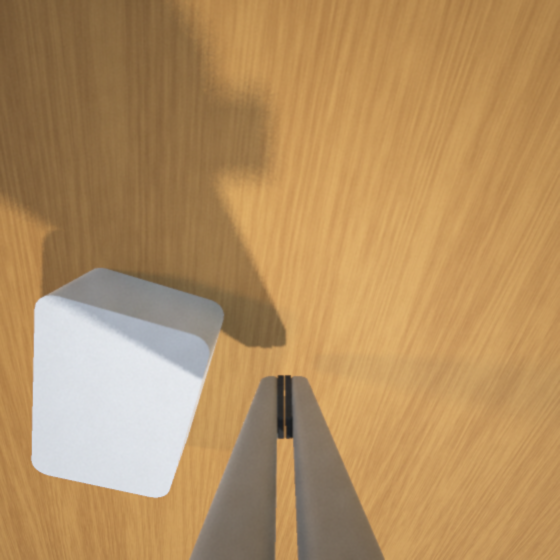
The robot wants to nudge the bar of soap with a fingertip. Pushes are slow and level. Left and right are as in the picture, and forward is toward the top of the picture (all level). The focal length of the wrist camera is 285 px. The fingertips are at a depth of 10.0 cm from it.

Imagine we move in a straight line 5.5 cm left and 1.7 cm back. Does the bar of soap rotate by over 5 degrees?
Yes.

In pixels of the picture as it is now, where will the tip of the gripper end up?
(137, 420)

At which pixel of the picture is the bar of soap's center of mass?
(129, 388)

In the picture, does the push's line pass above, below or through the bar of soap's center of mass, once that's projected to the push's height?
Below it

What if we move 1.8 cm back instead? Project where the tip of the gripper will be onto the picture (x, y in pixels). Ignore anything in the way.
(284, 422)

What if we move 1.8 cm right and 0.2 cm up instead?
(336, 389)

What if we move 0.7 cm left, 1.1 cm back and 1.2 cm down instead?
(267, 384)

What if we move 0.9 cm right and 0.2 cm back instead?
(311, 389)

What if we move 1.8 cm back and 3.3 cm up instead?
(285, 526)
